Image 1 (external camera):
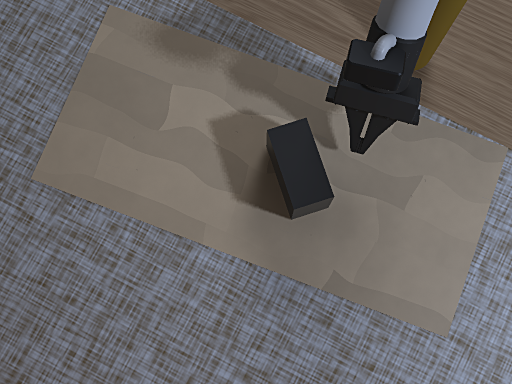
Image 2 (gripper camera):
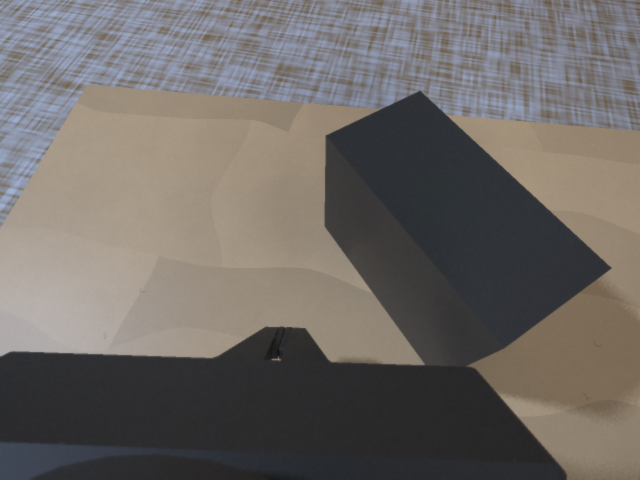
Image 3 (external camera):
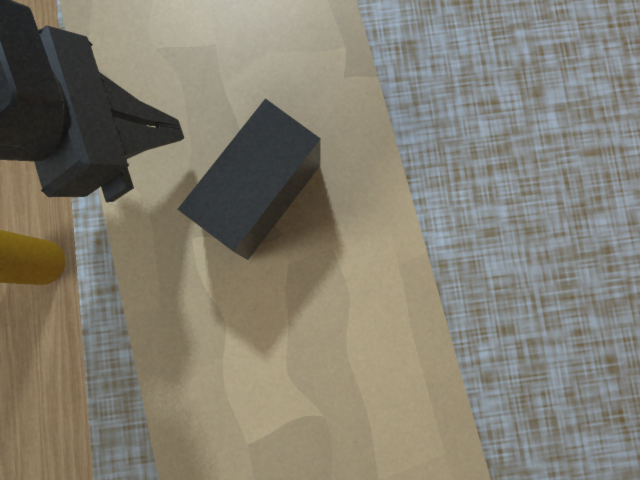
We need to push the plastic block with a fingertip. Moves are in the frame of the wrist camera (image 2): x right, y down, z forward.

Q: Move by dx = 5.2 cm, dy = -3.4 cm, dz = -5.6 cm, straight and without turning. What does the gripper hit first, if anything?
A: Nothing

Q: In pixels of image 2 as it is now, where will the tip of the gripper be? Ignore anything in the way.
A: (479, 247)
